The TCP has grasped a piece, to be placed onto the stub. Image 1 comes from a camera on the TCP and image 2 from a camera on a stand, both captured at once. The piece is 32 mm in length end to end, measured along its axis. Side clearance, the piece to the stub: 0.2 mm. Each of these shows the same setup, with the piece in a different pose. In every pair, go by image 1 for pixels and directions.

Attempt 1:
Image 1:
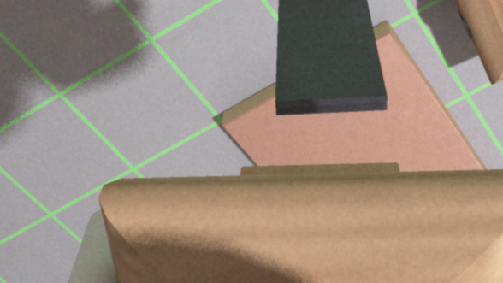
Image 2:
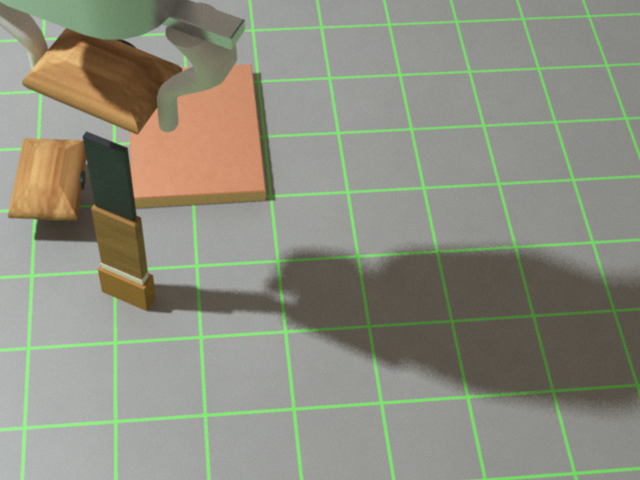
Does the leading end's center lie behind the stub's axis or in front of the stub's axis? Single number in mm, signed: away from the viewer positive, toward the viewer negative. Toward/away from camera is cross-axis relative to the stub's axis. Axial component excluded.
0.4

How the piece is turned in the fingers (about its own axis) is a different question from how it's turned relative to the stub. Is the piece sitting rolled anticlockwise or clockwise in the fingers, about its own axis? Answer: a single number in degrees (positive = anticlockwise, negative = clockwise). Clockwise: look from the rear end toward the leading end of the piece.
0
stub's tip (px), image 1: (331, 108)

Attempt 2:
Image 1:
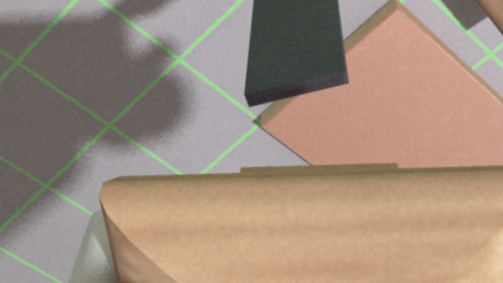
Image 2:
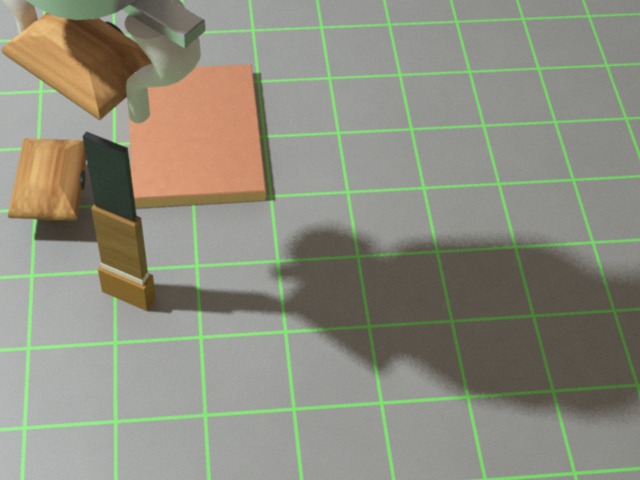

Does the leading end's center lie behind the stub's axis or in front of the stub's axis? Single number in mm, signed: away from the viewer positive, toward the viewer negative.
-1.8

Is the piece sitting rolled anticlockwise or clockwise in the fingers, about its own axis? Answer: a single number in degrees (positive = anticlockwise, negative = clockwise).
0
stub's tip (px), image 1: (296, 91)

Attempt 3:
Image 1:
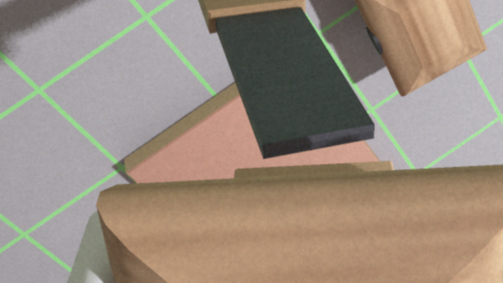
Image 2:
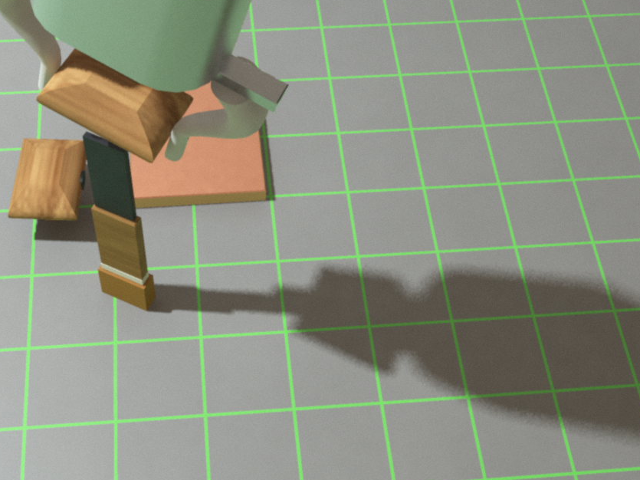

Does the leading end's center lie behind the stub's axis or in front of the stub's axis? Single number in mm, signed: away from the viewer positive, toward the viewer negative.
-3.2

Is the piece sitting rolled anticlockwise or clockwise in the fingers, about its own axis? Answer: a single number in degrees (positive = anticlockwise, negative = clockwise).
0
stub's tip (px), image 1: (321, 144)
